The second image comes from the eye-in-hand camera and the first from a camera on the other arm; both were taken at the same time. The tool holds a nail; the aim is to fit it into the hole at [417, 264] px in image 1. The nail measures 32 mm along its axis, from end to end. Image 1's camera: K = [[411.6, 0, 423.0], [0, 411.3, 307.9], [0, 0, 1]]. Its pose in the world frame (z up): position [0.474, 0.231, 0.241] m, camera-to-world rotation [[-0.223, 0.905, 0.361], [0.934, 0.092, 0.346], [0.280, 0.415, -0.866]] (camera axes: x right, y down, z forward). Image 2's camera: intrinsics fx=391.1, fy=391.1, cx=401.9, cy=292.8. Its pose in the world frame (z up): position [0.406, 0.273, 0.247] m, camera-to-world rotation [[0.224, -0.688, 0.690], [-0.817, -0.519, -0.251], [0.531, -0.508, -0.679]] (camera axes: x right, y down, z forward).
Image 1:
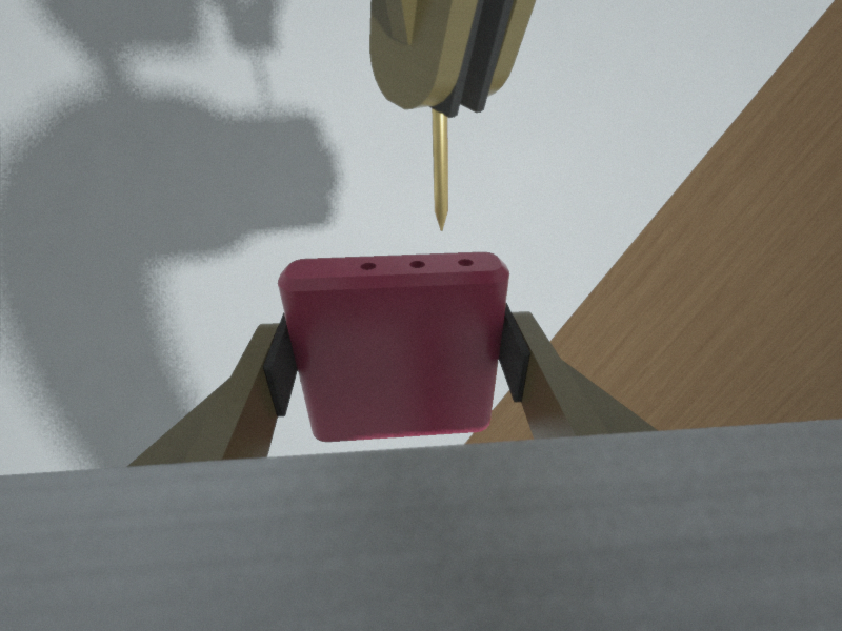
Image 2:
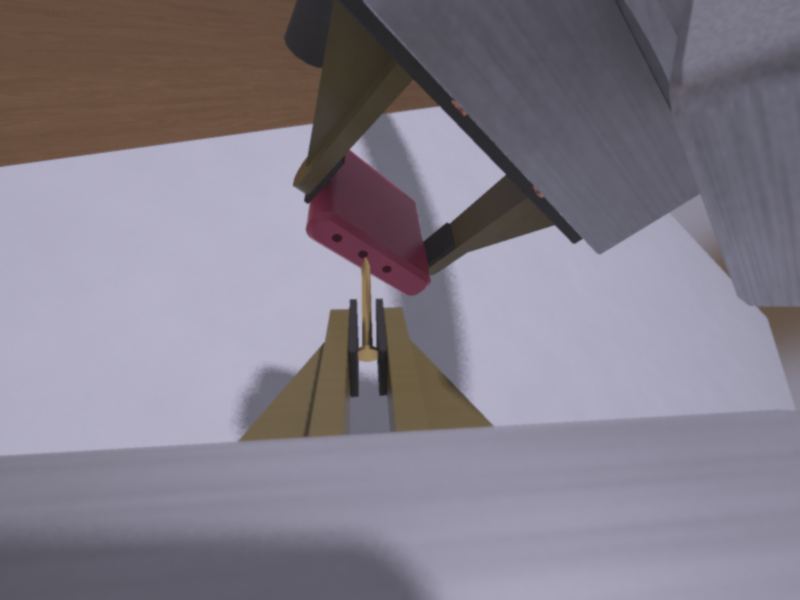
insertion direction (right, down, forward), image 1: [0.00, 0.83, 0.56]
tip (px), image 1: (441, 231)
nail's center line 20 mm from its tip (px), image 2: (366, 313)
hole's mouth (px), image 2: (363, 254)
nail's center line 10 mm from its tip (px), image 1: (440, 175)
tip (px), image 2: (365, 257)
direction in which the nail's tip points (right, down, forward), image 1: [0.04, 0.85, 0.53]
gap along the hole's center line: 9.8 mm
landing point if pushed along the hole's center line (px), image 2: (364, 236)
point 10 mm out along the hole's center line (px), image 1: (416, 218)
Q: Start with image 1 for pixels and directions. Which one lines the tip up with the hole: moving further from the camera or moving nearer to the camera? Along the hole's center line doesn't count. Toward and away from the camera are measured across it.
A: further
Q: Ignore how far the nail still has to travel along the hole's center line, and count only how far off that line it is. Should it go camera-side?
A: No.
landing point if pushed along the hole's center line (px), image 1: (440, 277)
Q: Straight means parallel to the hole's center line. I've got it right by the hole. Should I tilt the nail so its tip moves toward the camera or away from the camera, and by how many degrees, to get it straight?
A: Tip away from the camera, 2°
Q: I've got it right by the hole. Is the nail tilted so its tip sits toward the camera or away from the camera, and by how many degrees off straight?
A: Tip toward the camera, 2°
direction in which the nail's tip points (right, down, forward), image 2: [-0.08, -0.76, 0.65]
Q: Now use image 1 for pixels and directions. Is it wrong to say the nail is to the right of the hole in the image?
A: No
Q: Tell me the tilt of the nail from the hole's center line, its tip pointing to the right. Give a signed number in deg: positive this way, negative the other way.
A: +2
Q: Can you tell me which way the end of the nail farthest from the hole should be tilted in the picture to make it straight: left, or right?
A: Right
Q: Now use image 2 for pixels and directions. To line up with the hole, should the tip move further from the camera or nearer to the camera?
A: further
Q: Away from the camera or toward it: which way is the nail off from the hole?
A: toward
